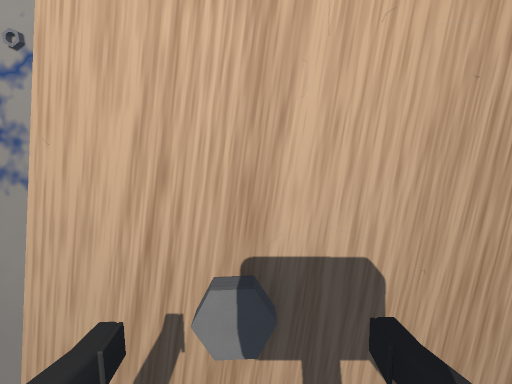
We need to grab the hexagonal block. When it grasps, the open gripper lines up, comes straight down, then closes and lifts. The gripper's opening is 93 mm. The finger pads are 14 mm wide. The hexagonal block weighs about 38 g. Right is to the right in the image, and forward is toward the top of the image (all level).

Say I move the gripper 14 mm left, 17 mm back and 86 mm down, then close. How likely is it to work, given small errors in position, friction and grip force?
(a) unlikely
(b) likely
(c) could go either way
c
